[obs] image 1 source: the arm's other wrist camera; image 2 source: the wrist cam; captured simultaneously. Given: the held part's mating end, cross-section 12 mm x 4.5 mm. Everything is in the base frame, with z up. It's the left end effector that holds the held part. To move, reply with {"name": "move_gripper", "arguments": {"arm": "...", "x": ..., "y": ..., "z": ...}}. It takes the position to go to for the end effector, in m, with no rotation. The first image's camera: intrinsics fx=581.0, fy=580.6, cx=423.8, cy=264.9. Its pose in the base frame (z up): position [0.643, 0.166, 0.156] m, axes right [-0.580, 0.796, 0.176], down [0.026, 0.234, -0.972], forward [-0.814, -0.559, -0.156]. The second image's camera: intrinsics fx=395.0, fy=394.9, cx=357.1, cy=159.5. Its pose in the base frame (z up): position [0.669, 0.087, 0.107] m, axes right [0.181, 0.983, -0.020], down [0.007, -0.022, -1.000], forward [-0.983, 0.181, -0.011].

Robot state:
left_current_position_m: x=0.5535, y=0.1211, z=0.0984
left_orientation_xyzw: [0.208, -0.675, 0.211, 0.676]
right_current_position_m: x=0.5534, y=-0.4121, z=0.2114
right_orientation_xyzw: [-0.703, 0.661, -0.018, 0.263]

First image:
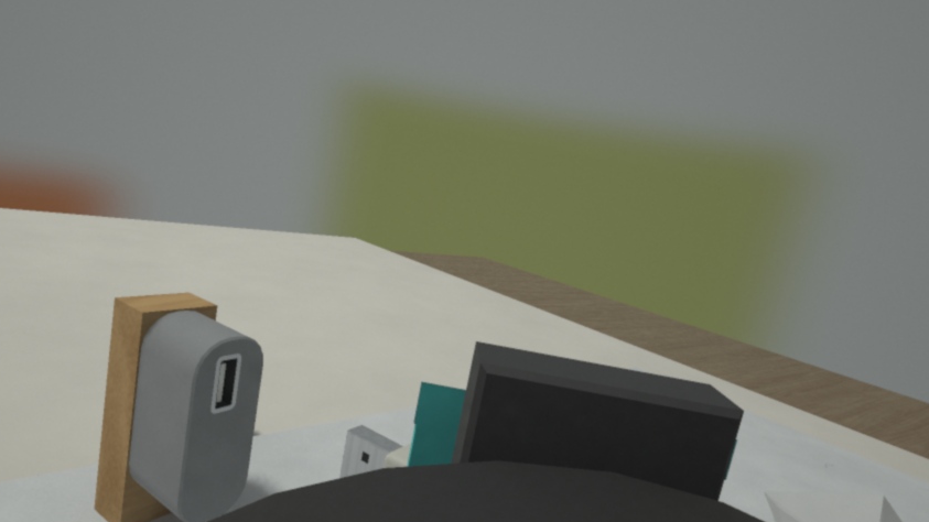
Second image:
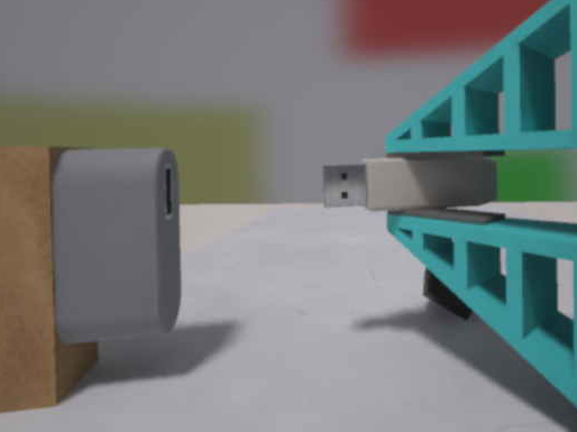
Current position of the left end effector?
x=0.5535, y=0.1211, z=0.0984
